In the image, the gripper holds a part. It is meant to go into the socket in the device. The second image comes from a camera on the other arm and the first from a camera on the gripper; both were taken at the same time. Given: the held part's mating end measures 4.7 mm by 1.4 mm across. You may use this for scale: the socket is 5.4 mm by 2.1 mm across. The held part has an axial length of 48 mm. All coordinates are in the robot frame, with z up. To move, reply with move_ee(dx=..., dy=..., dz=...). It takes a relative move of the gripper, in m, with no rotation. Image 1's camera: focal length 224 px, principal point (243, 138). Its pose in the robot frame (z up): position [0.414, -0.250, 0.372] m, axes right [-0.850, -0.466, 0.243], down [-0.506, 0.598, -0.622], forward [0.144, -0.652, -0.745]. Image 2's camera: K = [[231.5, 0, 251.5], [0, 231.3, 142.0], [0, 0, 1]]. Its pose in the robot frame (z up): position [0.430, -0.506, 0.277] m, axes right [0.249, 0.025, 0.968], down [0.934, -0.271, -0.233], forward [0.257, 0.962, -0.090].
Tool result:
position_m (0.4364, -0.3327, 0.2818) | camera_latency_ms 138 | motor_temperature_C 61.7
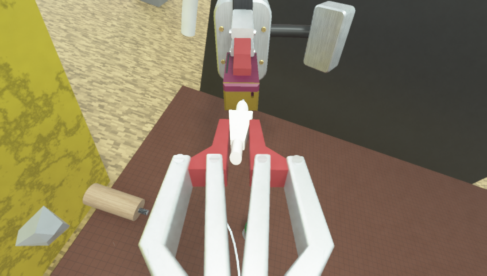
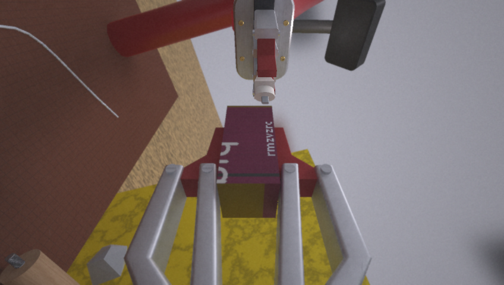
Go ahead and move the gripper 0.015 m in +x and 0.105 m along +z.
move_ee(dx=0.0150, dy=0.0000, dz=0.1050)
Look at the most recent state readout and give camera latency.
138 ms
